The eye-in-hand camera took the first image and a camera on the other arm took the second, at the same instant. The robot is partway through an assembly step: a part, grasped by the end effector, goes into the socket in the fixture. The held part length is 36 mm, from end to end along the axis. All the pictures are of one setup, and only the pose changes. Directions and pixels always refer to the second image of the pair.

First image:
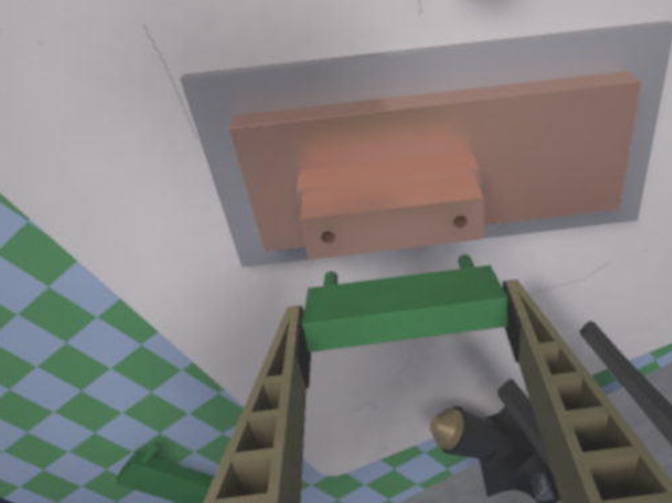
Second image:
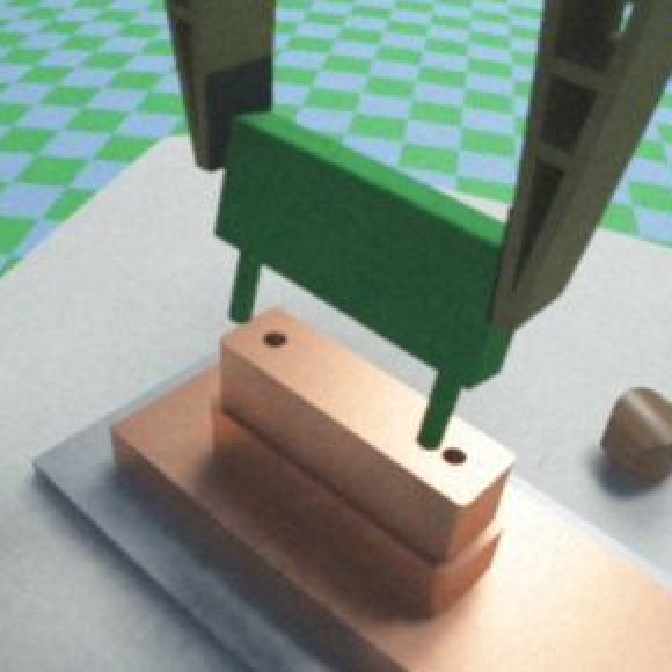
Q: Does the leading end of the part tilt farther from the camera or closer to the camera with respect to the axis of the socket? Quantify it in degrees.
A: 9° closer
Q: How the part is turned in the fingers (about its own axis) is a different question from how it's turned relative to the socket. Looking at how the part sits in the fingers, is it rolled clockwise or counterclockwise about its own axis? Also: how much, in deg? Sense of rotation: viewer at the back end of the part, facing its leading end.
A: 0°
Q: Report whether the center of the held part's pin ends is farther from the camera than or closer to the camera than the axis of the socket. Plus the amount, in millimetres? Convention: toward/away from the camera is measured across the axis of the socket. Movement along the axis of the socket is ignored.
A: 6.7 mm closer
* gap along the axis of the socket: 8.8 mm

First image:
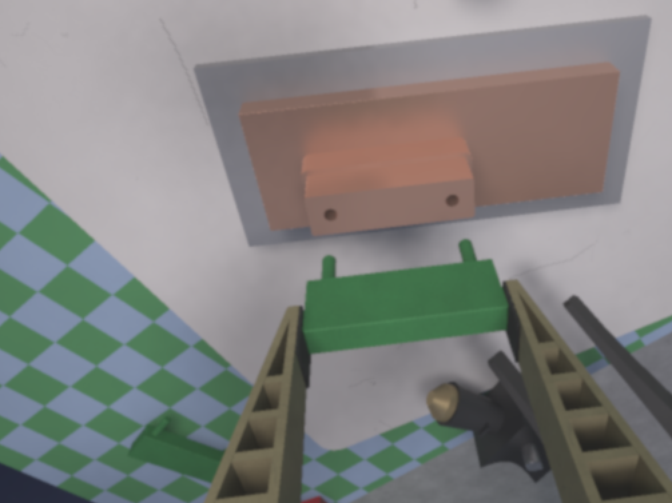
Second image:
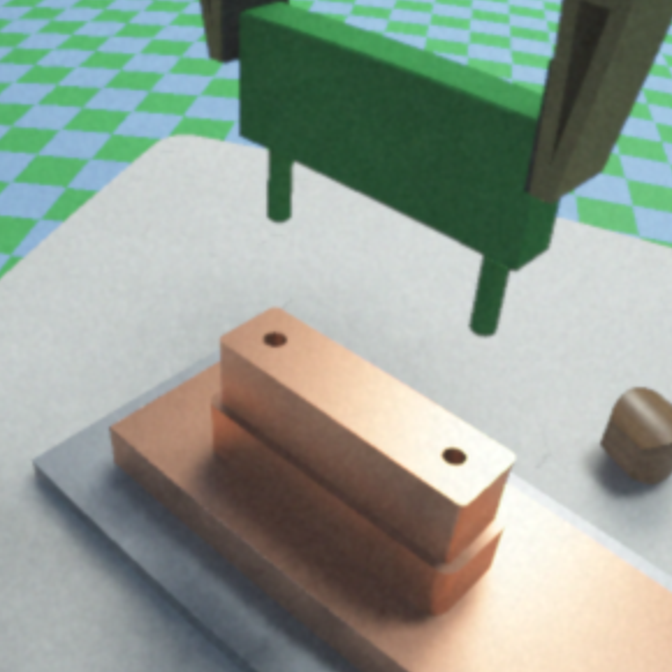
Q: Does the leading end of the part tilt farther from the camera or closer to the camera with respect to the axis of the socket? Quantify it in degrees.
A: 0°
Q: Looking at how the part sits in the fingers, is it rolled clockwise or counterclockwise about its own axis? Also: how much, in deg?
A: 0°
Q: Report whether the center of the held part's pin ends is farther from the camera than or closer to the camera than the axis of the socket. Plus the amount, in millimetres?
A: 0.0 mm
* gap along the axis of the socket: 26.4 mm

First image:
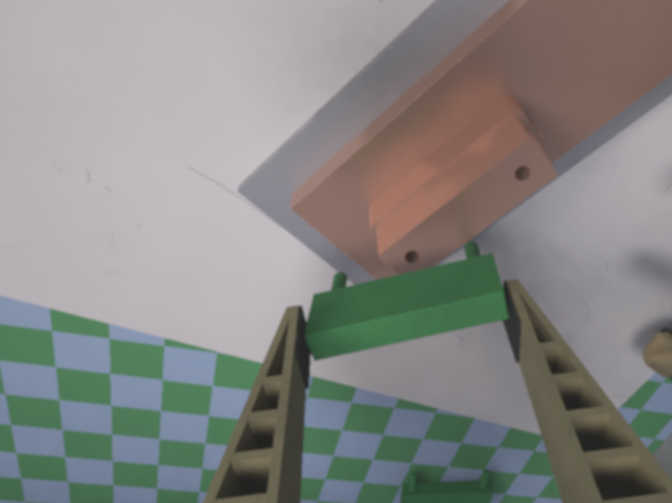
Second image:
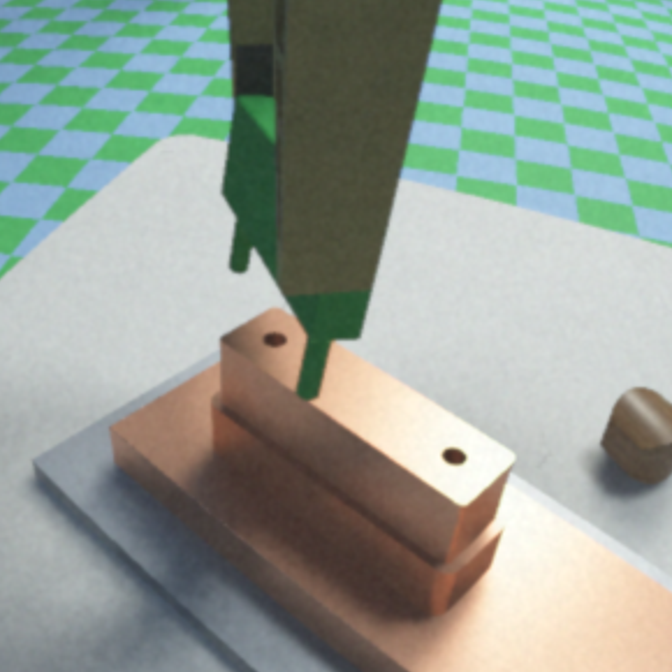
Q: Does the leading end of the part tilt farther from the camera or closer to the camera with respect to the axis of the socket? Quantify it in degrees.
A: 5° closer
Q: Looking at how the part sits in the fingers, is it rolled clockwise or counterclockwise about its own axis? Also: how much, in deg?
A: 9° counterclockwise
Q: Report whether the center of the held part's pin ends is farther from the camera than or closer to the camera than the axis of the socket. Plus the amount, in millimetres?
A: 16.1 mm farther
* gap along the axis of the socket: 1.2 mm

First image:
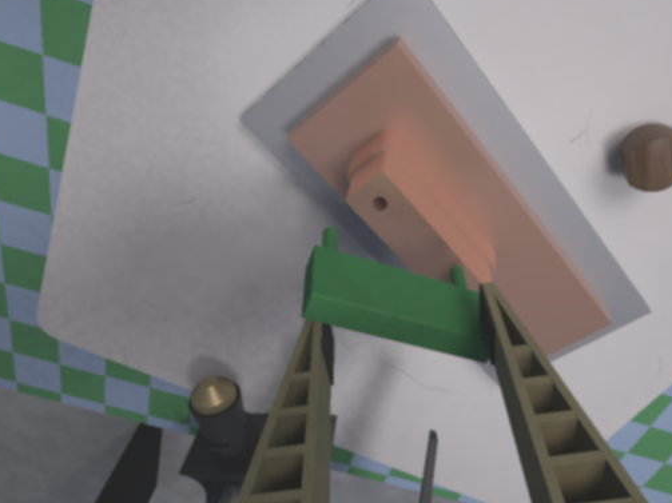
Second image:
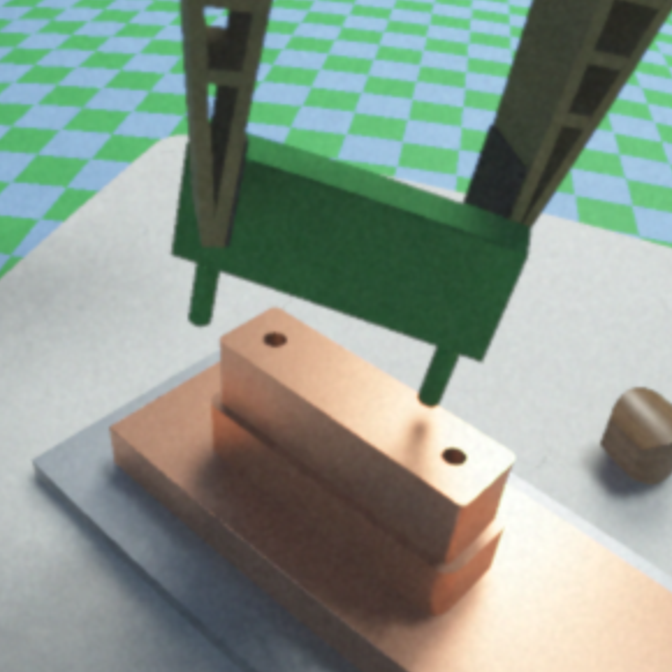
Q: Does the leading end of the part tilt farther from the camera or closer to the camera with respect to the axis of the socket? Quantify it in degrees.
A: 1° farther
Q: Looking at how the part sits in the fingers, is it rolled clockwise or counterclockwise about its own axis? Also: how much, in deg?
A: 28° clockwise
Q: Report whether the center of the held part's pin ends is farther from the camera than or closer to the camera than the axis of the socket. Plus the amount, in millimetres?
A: 1.1 mm farther
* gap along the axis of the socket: 5.7 mm

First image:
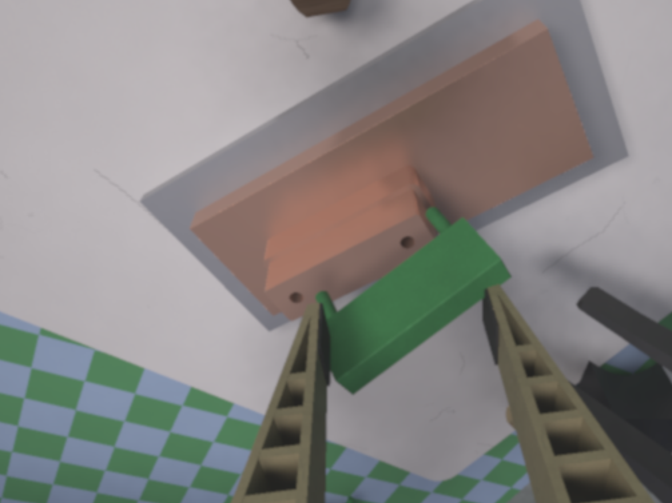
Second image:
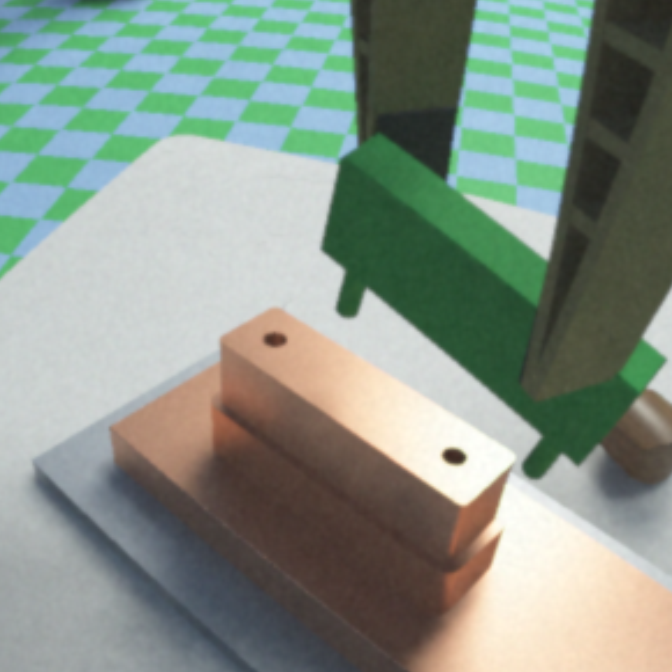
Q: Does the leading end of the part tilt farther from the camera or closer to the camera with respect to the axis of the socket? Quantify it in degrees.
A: 16° farther
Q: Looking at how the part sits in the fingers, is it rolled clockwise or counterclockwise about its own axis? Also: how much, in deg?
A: 25° counterclockwise
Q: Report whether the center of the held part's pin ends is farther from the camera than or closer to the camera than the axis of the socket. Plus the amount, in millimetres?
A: 2.4 mm closer
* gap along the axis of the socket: 6.2 mm

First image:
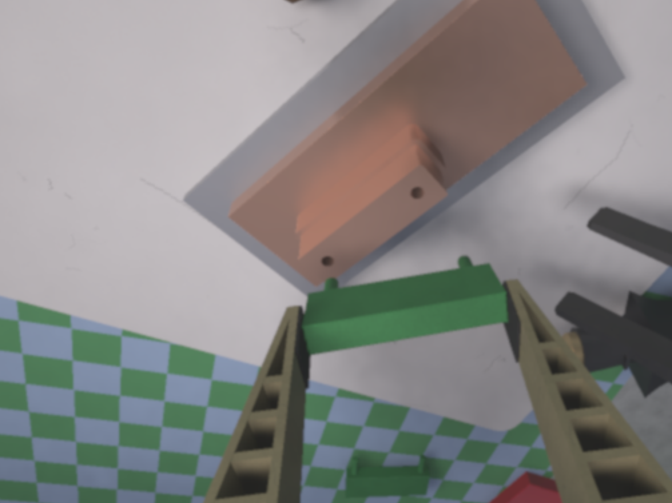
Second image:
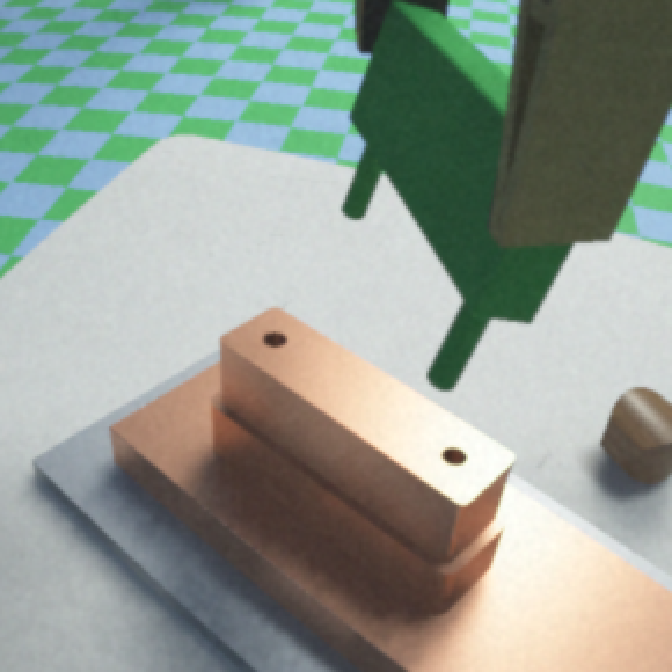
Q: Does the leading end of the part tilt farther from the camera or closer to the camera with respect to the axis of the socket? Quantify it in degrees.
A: 4° closer
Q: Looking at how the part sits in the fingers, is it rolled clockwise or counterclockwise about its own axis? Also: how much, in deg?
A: 2° counterclockwise
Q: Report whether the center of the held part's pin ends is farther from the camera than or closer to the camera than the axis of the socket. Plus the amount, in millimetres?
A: 6.9 mm closer
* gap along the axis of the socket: 27.9 mm
